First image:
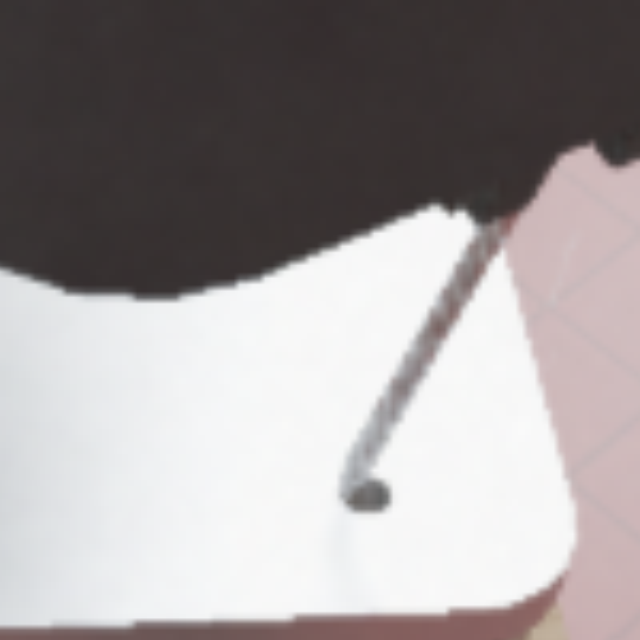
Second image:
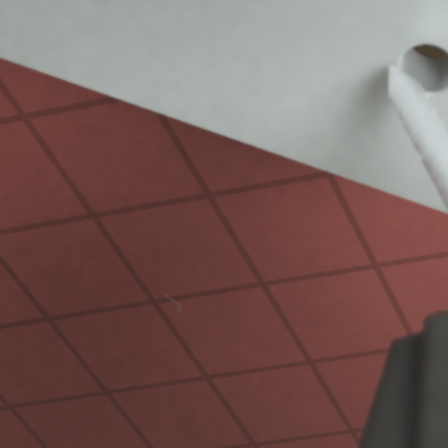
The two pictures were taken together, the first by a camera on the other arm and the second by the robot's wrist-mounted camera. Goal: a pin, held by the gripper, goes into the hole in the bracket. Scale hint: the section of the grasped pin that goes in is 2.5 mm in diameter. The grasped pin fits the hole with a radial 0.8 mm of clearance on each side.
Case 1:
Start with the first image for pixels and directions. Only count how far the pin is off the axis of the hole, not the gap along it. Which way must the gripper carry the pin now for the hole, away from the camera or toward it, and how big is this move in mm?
Away from the camera, 1.5 mm.
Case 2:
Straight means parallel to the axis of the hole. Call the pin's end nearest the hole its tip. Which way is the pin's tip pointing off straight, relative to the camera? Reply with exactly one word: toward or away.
toward
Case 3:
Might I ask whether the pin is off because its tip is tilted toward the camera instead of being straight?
Yes
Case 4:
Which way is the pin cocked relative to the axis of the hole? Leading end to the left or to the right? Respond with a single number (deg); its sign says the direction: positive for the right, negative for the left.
-17
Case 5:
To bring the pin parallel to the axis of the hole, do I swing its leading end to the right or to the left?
right
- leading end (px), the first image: (337,501)
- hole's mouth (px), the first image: (366,494)
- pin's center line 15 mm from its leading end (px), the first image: (415,365)
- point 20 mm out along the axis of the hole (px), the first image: (394,328)
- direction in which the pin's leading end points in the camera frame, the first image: [-0.35, 0.78, 0.51]
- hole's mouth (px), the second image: (427,69)
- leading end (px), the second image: (391,67)
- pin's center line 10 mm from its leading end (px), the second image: (429,136)
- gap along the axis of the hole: 0.2 mm
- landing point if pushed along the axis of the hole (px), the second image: (391,66)
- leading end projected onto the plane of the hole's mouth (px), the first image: (337,503)
